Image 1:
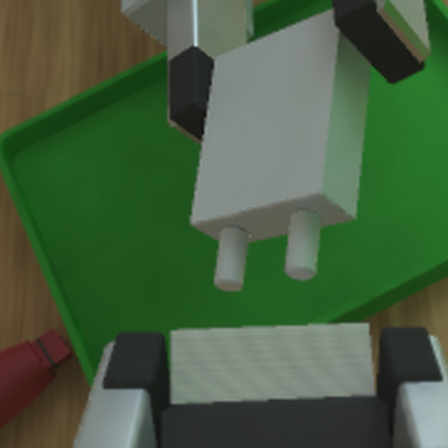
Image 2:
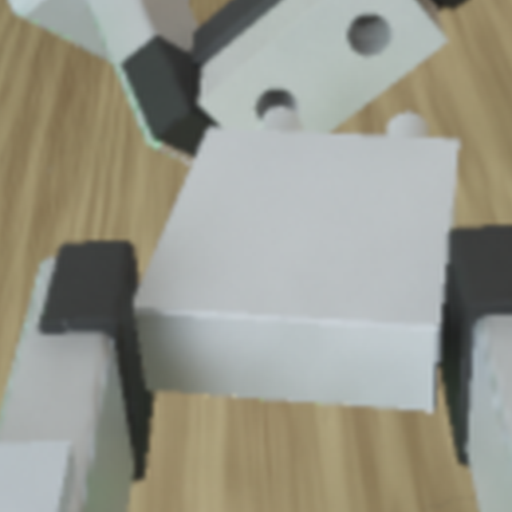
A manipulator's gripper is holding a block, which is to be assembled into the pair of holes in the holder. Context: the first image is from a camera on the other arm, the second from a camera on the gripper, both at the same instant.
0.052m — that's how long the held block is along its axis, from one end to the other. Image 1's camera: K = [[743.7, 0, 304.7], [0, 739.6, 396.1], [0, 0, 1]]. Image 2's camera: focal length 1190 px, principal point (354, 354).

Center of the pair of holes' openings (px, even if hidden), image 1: (270, 343)
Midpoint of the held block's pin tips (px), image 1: (262, 281)
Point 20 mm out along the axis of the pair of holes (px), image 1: (265, 246)
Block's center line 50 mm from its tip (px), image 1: (290, 58)
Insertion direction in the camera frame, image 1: [0.06, 0.96, -0.28]
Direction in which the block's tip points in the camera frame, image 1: [-0.11, 0.97, -0.21]
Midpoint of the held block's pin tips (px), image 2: (345, 126)
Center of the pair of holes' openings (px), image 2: (322, 72)
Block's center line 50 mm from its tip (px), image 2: (288, 348)
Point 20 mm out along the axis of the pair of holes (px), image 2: (327, 132)
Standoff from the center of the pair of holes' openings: 14 mm
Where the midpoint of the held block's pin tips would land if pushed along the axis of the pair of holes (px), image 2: (340, 84)
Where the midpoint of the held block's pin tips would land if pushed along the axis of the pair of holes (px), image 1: (265, 349)
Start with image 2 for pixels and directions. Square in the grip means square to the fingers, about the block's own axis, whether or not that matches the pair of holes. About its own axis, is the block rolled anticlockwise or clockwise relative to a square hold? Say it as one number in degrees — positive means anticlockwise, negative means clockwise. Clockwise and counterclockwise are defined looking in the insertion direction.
0.2
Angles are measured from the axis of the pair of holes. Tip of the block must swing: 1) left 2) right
1
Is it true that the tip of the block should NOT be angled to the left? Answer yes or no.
no
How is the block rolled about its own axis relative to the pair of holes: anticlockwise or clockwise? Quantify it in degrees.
Clockwise, 38.3 degrees
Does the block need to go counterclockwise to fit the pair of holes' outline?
Yes
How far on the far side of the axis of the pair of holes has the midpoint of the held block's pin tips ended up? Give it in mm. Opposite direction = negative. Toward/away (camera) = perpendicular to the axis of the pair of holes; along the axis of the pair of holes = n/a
2
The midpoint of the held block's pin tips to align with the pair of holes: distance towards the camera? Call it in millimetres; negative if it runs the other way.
2
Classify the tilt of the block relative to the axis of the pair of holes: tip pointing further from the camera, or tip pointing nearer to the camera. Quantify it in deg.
Nearer, 1.4 degrees
